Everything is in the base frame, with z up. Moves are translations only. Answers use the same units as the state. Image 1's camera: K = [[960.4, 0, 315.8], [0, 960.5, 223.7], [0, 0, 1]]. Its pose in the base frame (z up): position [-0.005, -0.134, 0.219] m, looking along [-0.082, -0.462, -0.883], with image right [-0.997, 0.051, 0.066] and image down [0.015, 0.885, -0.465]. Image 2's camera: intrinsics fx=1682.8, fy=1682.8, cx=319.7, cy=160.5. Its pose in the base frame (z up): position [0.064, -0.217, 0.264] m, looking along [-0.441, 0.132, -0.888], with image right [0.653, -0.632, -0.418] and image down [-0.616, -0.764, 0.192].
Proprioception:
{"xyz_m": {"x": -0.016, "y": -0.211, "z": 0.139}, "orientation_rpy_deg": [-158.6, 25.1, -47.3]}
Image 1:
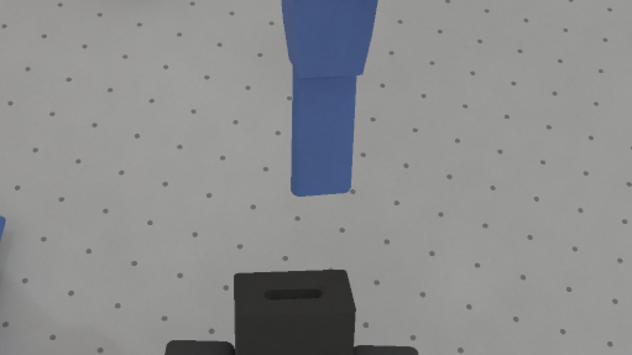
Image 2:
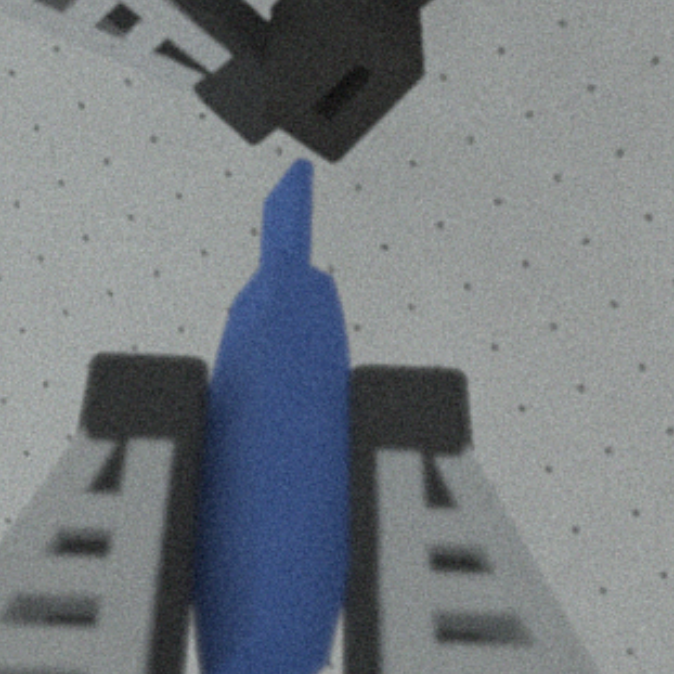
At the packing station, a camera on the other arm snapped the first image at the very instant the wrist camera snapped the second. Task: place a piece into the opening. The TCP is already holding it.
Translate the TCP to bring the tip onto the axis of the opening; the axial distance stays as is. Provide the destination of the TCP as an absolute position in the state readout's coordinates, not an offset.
{"x": -0.013, "y": -0.215, "z": 0.136}
